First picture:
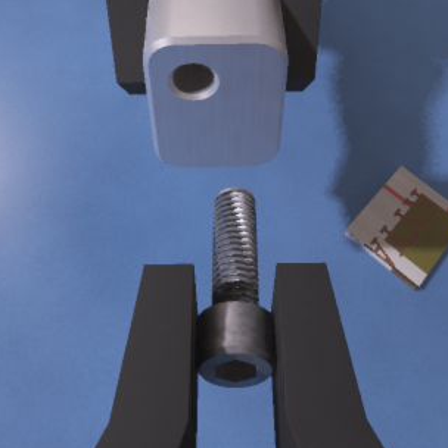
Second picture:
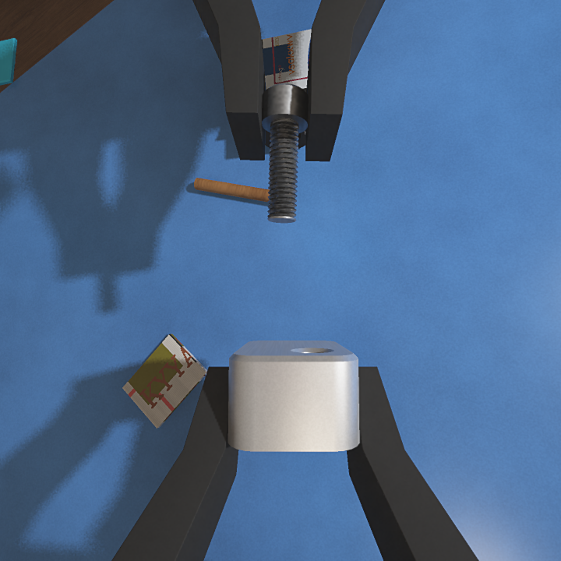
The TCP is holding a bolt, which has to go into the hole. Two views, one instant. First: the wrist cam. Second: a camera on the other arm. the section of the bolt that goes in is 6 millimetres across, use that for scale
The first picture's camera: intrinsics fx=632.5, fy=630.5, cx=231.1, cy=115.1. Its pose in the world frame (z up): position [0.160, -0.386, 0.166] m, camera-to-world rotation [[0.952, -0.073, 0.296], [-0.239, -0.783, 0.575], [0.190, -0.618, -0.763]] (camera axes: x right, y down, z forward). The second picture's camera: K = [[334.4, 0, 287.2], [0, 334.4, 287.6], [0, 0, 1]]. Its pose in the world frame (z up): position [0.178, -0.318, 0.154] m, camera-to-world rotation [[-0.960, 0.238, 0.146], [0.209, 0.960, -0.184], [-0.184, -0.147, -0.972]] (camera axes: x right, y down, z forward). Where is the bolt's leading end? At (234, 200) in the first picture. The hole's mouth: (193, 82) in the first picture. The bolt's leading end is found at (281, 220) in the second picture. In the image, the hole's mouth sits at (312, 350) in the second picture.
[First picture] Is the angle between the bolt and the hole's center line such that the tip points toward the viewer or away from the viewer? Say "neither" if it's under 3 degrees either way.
Away
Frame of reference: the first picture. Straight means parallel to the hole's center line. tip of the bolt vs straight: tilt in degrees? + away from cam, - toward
+5°
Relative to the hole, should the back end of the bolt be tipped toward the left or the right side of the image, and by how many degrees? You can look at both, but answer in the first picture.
Toward the right side, 2 degrees
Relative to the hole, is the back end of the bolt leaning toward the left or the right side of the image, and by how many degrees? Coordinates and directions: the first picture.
Toward the left side, 2 degrees
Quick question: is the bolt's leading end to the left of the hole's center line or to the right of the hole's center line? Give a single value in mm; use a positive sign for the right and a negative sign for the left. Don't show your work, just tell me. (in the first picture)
6.1
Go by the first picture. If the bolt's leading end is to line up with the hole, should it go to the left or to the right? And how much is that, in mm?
6.1 mm left
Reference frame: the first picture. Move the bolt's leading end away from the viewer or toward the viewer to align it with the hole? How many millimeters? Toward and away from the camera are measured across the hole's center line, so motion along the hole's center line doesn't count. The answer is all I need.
1.8 mm away
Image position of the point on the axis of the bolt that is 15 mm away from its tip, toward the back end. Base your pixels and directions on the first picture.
(235, 292)
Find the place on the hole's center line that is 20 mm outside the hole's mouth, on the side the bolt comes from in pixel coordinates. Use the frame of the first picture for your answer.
(192, 174)
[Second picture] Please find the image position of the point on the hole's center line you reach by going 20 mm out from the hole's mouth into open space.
(311, 252)
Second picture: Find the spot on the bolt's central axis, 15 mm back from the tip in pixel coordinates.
(284, 145)
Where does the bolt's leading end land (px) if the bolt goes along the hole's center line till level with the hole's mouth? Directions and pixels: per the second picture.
(281, 351)
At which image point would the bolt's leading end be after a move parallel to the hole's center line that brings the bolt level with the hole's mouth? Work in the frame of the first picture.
(229, 74)
